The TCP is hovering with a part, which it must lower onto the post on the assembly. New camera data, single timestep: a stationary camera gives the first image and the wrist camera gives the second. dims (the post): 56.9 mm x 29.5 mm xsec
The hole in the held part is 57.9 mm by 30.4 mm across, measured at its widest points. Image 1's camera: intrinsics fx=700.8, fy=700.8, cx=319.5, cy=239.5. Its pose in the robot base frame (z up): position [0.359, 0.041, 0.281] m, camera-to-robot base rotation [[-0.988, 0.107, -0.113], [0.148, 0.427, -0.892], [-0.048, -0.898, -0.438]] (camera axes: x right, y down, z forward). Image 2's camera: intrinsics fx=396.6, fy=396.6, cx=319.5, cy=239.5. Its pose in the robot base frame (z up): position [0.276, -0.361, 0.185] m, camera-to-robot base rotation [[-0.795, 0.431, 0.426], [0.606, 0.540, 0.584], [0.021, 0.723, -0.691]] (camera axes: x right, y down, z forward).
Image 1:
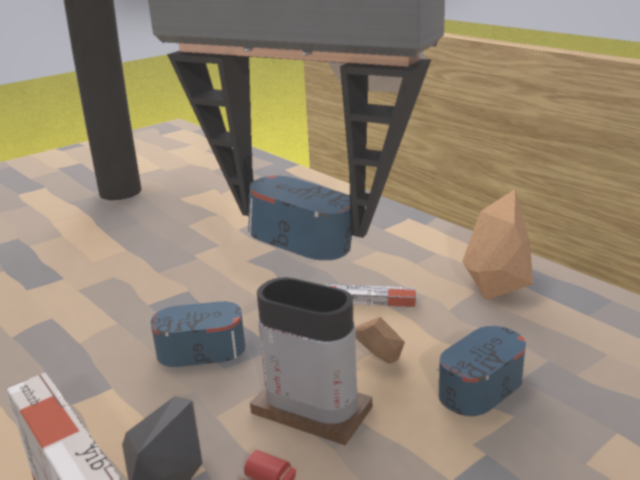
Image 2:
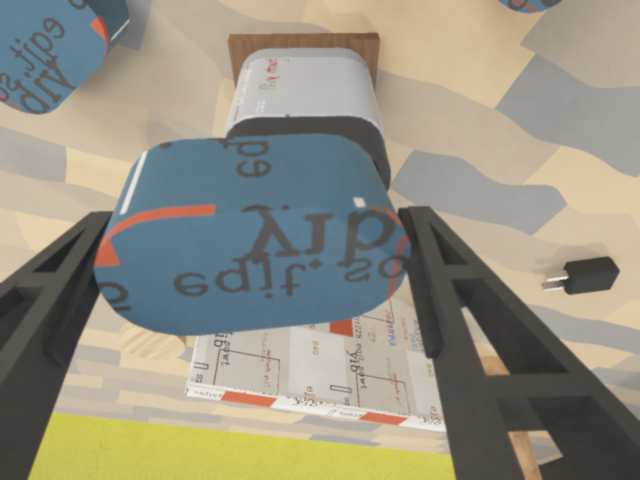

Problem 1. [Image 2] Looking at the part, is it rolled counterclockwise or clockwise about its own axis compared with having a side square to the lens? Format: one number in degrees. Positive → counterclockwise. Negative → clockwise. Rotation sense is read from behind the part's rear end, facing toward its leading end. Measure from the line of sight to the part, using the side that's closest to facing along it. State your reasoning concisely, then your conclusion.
Across its leading end, its midline runs from (131, 205) to (376, 190)
Square to the camera, that would run from (129, 201) to (375, 194)
So it's rolled about 2° counterclockwise
Answer: 2
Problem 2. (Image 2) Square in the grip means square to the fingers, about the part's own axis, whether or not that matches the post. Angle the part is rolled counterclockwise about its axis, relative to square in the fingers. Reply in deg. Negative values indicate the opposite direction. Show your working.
Across its leading end, its midline runs from (131, 205) to (376, 190)
Square in the fingers, that would run from (132, 208) to (376, 187)
So it's rolled about 2° clockwise
Answer: -2
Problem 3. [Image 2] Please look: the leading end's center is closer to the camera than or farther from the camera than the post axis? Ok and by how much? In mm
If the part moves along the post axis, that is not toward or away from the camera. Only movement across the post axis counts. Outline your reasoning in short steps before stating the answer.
Image 2: leading end at (258, 197), post at (304, 184)
Image 1: leading end at (298, 239), post at (304, 295)
Let g be the gap along the axis, d the offset away from image 2's camera, and s the offset to the right in image 2
s ≈ -12.8 mm
In image 2 it looks 3.6 mm out along the axis: 0.62 g + 0.78 d + 0.06 s = 3.6
In image 1 it looks 32.0 mm out along the axis: 0.86 g - 0.4 d - 0.31 s = 32.0
Solving: g = 25.7 mm, d = -14.8 mm
Answer: closer, 14.8 mm
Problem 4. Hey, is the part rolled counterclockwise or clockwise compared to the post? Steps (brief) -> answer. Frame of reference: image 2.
Across its leading end, its midline runs from (131, 205) to (376, 190)
Matched to the post, that would run from (132, 209) to (376, 187)
So it's rolled about 2° clockwise
Answer: clockwise
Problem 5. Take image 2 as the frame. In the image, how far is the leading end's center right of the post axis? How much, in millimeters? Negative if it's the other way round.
-12.8
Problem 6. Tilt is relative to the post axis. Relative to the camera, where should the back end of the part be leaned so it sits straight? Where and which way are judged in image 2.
Away from the camera
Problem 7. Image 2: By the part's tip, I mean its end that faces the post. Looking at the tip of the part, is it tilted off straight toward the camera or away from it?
Away
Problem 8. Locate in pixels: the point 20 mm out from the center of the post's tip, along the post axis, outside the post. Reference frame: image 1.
(302, 263)
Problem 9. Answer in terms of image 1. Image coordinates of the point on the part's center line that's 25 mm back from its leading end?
(302, 198)
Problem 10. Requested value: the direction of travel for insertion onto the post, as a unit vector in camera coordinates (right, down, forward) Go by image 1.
[0.05, 0.90, 0.44]
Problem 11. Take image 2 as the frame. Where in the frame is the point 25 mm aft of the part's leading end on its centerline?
(261, 268)
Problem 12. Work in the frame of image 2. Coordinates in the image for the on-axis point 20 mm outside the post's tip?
(303, 226)
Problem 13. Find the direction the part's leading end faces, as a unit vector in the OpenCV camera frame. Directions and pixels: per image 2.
[-0.14, -0.66, 0.73]
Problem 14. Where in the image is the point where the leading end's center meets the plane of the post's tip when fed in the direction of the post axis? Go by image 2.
(265, 142)
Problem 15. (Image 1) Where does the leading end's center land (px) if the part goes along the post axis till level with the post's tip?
(301, 278)
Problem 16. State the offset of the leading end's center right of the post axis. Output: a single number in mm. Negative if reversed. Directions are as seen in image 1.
-0.9
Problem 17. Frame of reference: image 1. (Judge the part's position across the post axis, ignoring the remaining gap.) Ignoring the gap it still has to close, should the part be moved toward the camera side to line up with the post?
Yes
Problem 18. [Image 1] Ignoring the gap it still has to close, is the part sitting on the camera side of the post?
No
